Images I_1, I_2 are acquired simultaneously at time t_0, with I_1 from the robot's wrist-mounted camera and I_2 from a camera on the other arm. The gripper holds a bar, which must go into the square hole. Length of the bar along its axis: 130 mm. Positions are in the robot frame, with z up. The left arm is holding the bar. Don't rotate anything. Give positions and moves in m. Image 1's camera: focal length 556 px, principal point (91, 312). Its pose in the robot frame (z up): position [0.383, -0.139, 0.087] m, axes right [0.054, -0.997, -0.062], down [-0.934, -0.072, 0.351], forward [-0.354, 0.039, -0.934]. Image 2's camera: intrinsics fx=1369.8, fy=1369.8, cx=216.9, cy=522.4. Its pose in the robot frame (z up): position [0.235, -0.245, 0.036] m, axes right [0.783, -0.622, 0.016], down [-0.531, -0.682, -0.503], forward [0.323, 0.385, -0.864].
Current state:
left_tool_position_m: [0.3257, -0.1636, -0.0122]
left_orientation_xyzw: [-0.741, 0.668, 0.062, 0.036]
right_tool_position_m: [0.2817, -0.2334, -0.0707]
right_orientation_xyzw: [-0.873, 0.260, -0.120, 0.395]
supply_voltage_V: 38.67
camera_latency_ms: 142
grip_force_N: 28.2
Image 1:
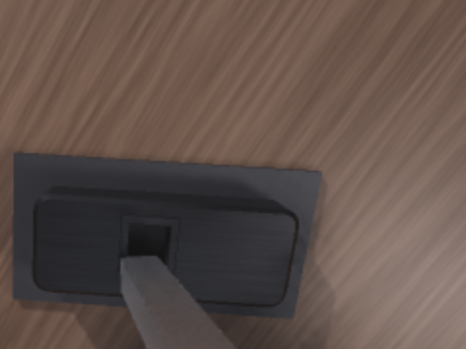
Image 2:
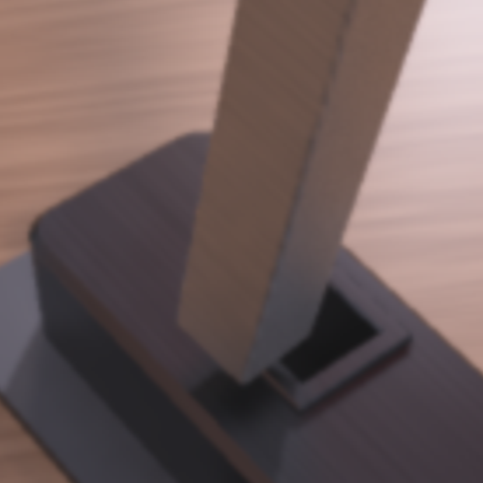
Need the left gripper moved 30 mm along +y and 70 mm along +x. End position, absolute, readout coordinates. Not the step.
[0.3957, -0.1336, -0.0122]
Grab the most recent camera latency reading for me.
142 ms
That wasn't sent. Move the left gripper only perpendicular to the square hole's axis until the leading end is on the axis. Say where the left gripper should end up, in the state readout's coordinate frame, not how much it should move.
[0.3366, -0.1664, -0.0122]
